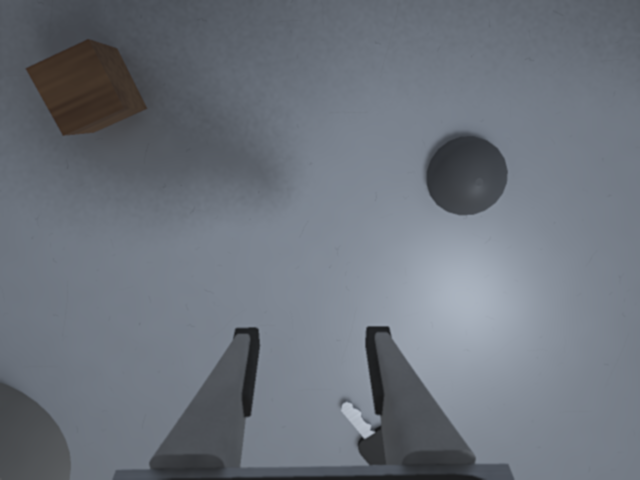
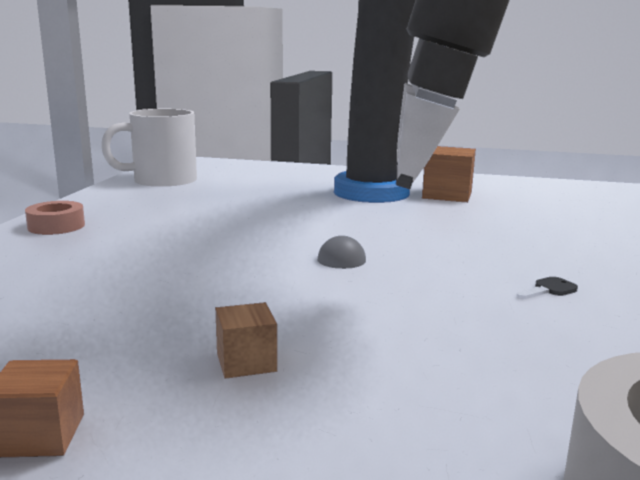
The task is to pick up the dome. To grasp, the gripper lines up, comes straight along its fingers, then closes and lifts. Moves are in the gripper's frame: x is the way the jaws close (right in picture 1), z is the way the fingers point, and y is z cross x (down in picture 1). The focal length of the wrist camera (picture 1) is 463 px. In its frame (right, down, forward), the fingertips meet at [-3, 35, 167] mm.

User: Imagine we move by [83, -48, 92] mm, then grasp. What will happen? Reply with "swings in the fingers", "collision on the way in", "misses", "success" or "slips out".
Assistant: misses

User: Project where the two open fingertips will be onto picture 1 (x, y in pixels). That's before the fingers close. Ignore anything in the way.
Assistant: [444, 127] and [522, 127]

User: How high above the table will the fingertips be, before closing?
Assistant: 15 mm

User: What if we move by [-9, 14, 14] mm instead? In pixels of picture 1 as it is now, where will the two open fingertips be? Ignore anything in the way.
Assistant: [243, 340] and [338, 339]

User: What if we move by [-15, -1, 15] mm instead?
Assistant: [224, 310] and [323, 309]
